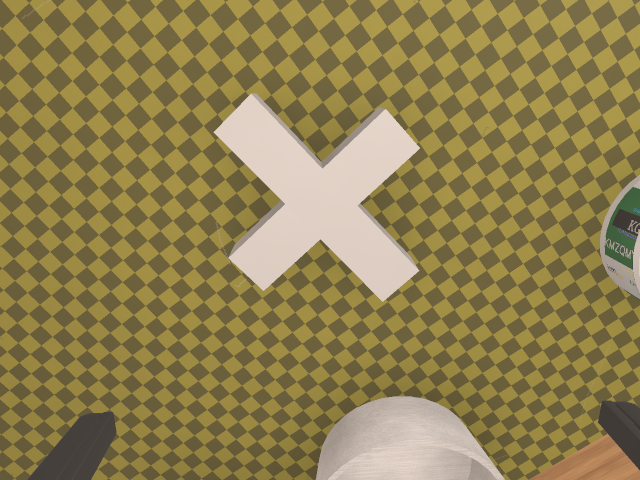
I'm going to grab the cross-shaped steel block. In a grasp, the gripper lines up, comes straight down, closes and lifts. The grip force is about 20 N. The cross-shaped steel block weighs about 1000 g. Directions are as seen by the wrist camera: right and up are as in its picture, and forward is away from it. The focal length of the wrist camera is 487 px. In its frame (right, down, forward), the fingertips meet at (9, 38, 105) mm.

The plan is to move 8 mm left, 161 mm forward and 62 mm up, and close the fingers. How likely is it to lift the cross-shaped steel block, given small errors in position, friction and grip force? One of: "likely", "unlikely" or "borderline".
likely

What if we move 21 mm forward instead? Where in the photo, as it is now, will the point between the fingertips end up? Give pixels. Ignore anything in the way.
(353, 387)

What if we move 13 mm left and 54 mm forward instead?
(305, 356)

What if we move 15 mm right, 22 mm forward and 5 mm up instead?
(410, 365)

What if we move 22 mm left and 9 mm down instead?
(258, 458)

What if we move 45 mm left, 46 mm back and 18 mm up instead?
(14, 405)

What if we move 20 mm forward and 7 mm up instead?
(353, 361)

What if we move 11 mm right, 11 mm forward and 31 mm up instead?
(400, 269)

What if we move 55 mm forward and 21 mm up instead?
(345, 291)
